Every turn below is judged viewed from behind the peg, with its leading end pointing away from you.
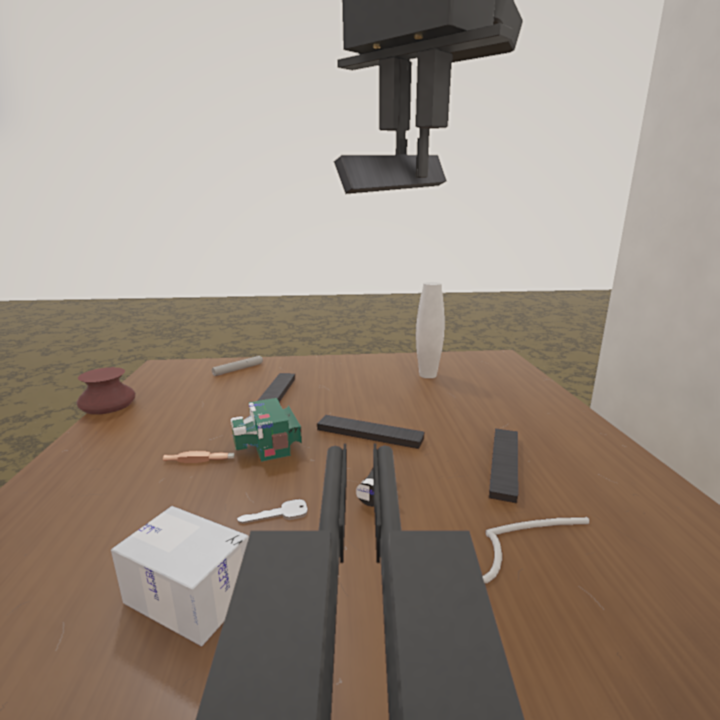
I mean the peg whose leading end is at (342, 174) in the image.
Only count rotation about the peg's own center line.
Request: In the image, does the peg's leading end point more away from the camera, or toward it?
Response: toward
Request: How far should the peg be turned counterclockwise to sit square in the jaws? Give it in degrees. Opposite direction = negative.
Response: 27
